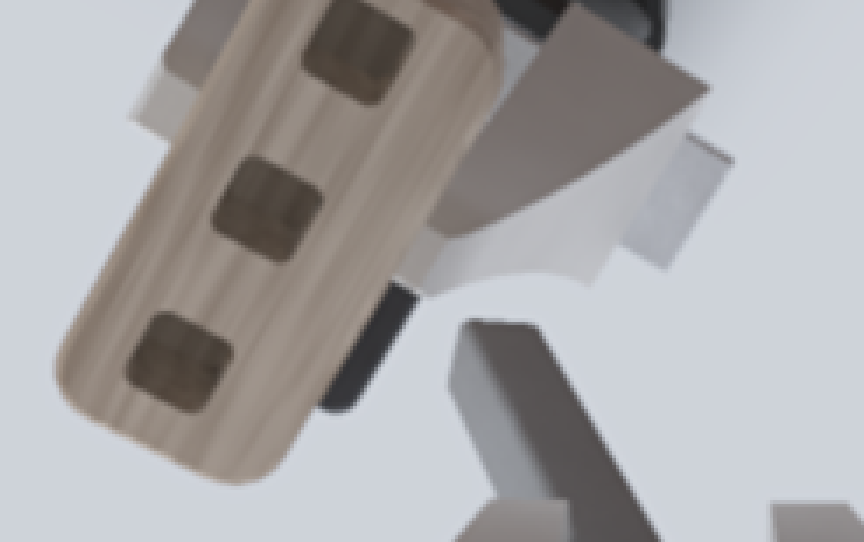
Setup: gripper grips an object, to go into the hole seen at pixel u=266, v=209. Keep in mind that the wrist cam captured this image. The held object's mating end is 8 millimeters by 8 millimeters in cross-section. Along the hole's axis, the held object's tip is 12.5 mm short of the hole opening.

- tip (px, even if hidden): (492,356)
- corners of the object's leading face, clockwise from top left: (464,320), (535,325), (520,391), (449,387)
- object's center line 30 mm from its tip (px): (580,528)
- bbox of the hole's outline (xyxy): [203, 148, 329, 269]
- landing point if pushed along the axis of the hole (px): (493,313)
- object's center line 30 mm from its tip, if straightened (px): (491,489)
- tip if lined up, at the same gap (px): (250,246)

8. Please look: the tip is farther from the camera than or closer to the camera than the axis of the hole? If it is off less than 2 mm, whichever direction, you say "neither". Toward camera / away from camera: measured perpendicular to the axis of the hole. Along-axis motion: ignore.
farther

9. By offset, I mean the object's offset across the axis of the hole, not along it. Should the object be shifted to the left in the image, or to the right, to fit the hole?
It should be shifted to the left.

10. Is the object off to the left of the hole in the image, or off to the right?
It's off to the right.

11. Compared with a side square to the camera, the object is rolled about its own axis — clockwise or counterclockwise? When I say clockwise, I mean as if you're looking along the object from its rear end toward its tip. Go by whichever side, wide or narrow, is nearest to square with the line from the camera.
clockwise

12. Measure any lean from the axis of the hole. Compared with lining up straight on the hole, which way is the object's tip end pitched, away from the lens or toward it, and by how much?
Toward the lens, 4.8°

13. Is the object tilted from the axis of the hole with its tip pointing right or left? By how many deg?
left, 14.9°

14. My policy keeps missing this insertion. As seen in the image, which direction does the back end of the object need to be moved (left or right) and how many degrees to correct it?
Left, 14.9 degrees

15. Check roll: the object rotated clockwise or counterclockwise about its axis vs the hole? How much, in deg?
counterclockwise, 19.1°
